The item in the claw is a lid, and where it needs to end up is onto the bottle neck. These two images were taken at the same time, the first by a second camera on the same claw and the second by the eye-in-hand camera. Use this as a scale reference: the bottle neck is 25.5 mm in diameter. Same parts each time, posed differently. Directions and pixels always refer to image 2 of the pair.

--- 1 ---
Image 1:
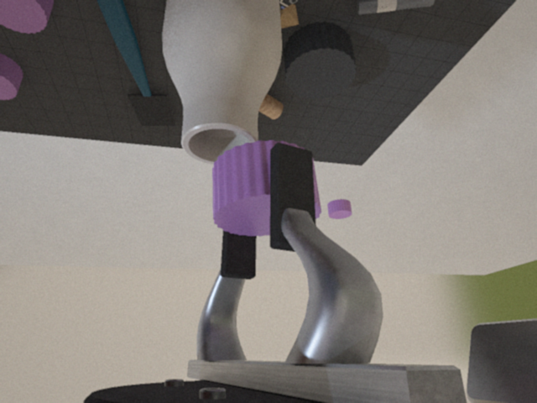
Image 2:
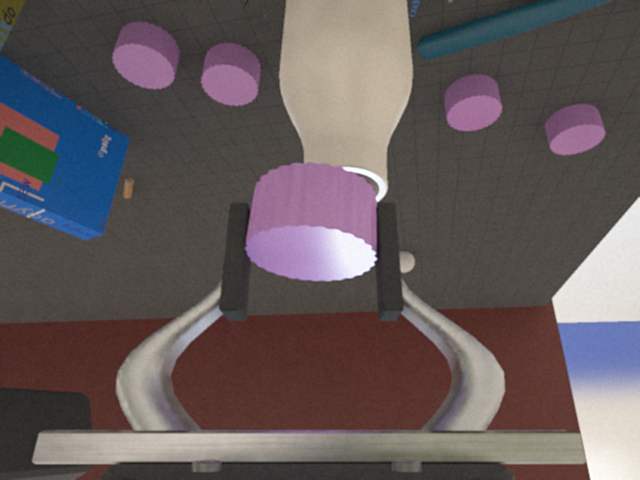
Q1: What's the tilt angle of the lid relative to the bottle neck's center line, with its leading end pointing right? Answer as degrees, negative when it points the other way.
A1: 2
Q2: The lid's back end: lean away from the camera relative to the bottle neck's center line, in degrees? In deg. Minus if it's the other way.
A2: -2
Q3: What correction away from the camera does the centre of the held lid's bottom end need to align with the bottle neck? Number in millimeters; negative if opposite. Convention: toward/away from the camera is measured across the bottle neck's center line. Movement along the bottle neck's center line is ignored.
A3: 12.0
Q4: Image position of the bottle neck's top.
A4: (344, 190)

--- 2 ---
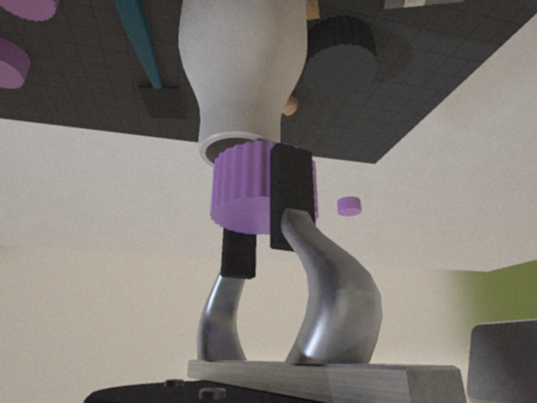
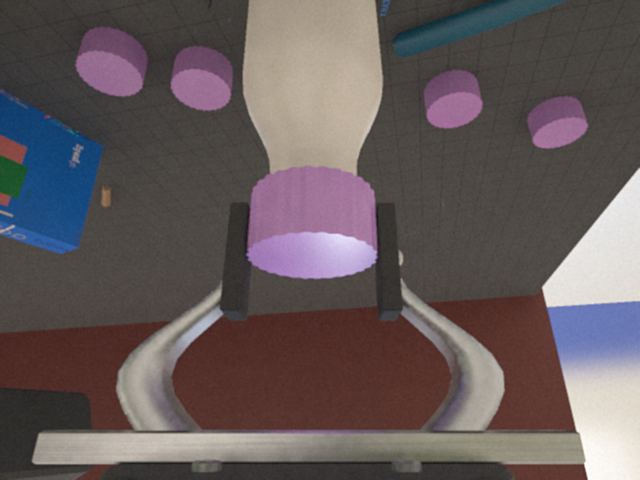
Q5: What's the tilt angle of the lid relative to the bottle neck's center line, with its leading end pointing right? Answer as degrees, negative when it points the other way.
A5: 1
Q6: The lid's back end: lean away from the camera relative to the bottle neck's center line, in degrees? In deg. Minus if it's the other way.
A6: 1
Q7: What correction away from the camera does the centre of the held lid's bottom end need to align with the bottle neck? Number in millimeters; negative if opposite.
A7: 8.9
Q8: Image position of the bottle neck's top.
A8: (313, 206)

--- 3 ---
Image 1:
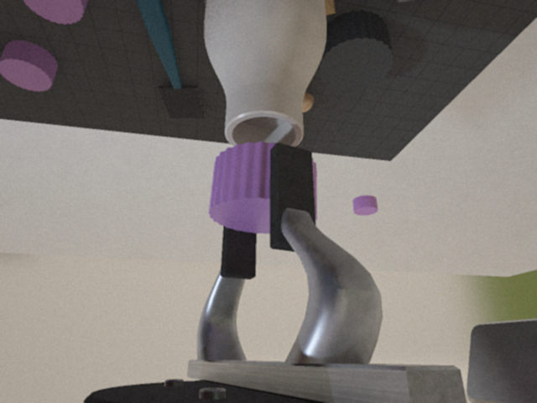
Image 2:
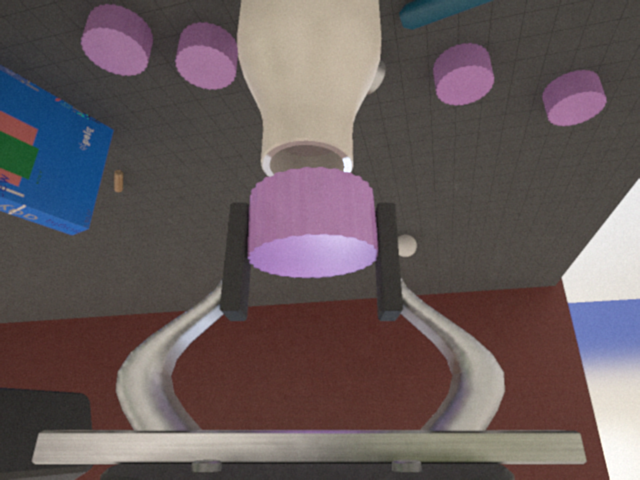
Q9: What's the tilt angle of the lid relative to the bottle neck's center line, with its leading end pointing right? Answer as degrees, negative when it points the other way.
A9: -2
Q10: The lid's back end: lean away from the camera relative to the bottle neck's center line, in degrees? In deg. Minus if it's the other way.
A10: 1
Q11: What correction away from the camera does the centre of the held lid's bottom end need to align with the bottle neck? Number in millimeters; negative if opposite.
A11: 1.4
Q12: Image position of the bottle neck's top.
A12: (307, 167)

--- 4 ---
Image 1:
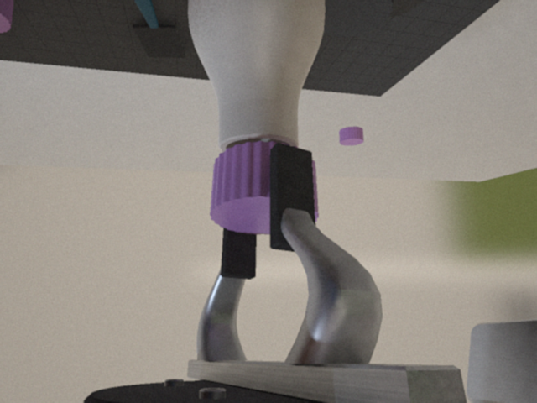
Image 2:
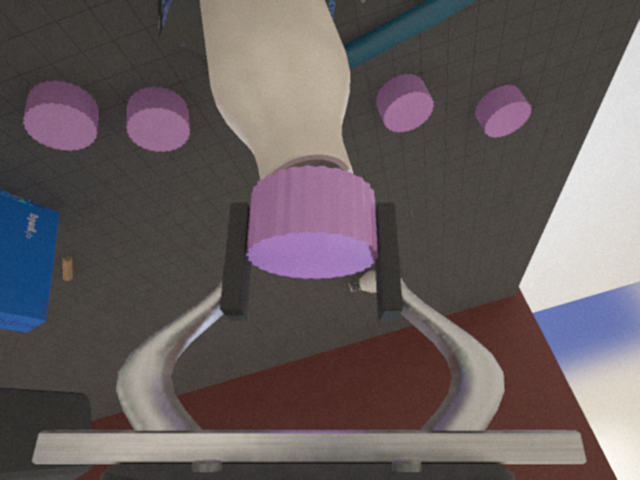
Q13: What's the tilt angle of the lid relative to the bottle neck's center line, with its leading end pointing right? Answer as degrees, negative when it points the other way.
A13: 14
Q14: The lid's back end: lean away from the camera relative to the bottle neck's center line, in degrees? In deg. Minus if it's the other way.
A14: 6
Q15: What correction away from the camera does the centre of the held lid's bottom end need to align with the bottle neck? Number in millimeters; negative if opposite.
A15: 2.1
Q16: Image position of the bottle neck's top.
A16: (308, 185)

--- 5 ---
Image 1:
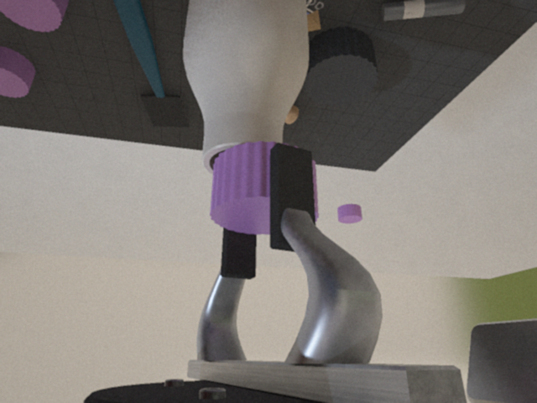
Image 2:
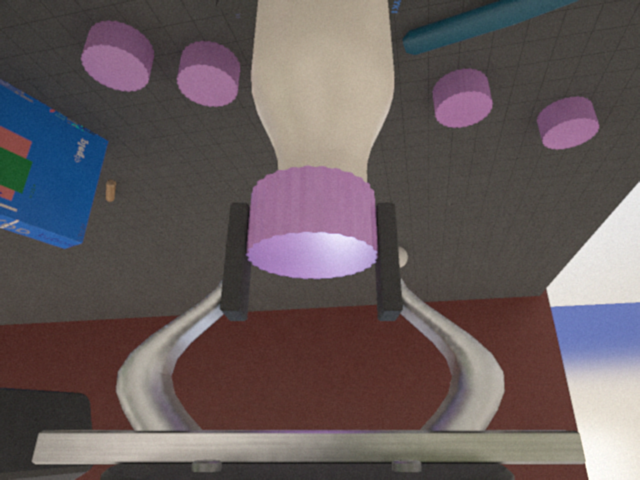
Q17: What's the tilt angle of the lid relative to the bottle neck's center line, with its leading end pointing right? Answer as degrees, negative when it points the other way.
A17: 0
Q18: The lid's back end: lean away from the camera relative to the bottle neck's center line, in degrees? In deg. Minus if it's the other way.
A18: 0
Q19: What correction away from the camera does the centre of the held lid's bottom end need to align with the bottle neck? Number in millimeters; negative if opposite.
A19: 6.7
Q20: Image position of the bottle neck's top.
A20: (322, 208)
